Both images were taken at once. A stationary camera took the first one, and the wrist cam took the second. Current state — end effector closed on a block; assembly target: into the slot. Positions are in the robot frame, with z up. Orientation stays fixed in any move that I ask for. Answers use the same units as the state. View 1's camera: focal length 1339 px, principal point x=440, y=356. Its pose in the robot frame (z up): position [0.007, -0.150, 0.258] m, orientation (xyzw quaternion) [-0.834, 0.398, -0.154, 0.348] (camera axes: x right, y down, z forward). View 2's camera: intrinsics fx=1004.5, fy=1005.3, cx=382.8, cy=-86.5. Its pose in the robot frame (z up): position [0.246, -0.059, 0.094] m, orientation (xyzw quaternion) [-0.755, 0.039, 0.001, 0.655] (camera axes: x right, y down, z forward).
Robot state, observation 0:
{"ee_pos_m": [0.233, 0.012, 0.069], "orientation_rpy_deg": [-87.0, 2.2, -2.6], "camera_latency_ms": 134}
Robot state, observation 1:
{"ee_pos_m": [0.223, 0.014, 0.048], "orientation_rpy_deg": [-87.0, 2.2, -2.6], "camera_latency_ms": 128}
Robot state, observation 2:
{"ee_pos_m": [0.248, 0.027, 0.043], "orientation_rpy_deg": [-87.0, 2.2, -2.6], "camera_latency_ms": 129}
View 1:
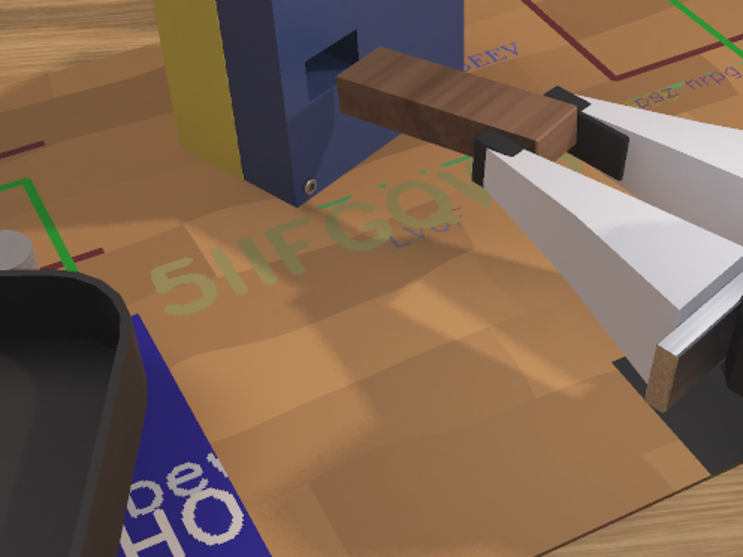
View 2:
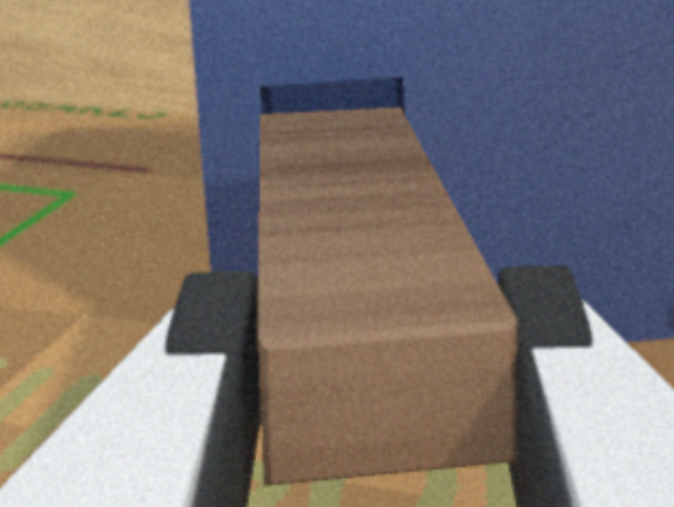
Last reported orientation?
[-87.0, 2.2, -2.6]

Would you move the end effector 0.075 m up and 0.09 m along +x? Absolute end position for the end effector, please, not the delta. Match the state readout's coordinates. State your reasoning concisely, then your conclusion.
Now at [0.248, 0.027, 0.043]
Move by [0.090, 0.000, 0.075]
x: 0.248 + 0.090 = 0.338
y: 0.027 + 0.000 = 0.027
z: 0.043 + 0.075 = 0.118
Answer: [0.338, 0.027, 0.118]

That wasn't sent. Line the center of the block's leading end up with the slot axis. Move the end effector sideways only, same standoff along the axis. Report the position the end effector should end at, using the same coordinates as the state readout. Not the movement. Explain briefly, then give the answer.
Now at [0.248, 0.027, 0.043]
Move by [0.001, 0.000, 0.000]
x: 0.248 + 0.001 = 0.249
y: 0.027 + 0.000 = 0.027
z: 0.043 + 0.000 = 0.043
Answer: [0.249, 0.027, 0.043]
